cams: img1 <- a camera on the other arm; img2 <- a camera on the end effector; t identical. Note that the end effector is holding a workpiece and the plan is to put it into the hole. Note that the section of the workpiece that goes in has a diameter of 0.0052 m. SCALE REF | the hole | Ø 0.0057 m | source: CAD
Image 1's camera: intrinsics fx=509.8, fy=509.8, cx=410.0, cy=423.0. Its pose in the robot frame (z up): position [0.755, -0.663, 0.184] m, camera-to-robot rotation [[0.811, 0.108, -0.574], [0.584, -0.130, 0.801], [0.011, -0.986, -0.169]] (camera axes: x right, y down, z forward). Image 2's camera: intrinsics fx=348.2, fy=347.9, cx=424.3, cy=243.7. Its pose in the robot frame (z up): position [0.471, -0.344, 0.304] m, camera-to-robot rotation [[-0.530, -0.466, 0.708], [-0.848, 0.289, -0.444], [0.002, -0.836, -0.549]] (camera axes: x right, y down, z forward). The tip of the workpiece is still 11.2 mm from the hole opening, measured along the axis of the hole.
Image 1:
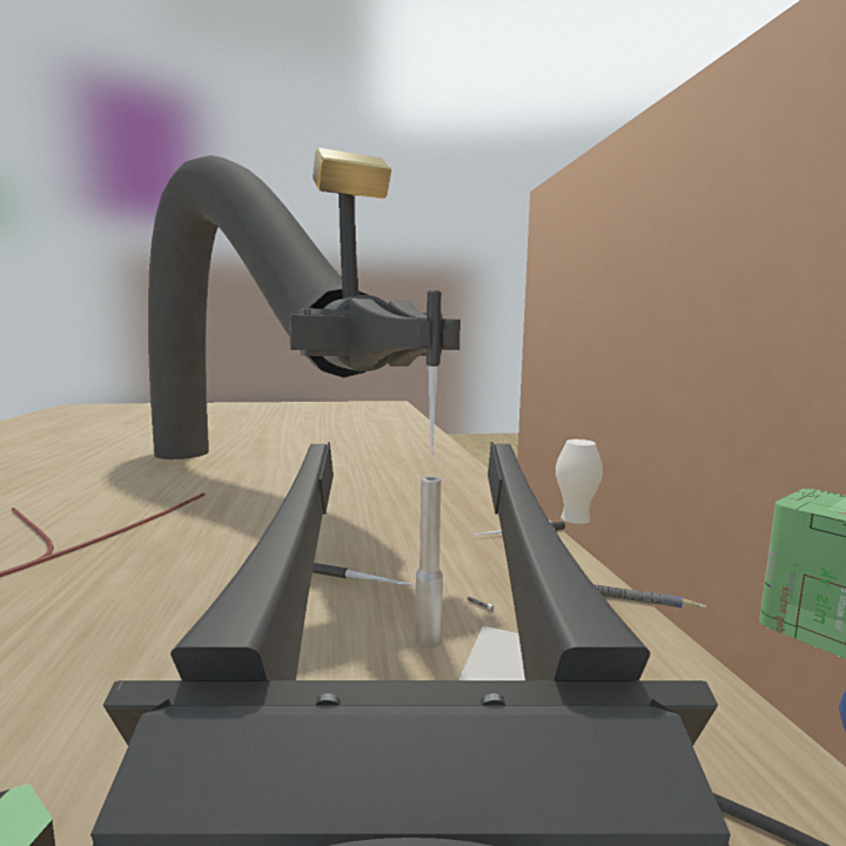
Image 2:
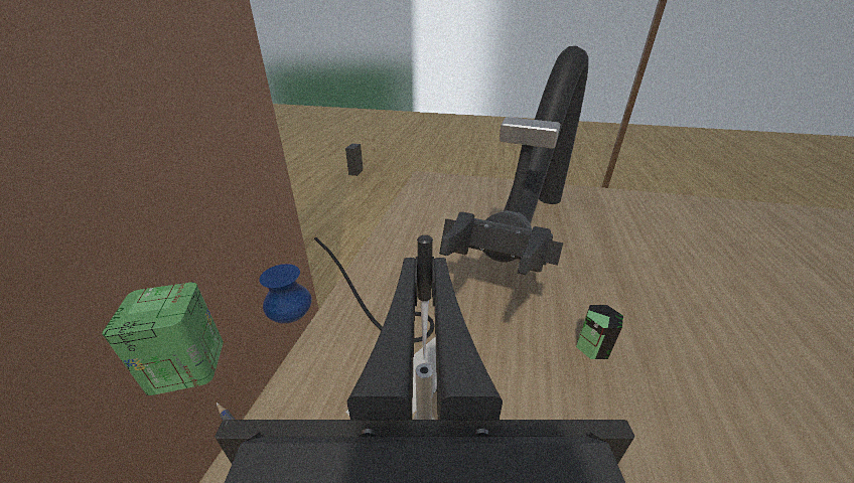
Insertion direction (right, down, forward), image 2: [0.00, 0.84, 0.55]
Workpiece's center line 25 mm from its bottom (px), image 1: (432, 417)
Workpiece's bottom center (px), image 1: (431, 460)
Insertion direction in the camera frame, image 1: [-0.01, 0.99, 0.17]
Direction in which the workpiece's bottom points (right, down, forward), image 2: [0.00, 0.84, 0.55]
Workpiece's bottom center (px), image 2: (424, 359)
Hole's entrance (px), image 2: (424, 370)
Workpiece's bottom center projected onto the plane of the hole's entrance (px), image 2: (424, 370)
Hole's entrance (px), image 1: (431, 478)
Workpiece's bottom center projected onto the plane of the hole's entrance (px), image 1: (431, 478)
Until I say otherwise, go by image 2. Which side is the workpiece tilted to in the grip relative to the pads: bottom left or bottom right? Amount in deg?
0°
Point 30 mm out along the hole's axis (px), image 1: (432, 427)
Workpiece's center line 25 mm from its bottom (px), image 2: (424, 333)
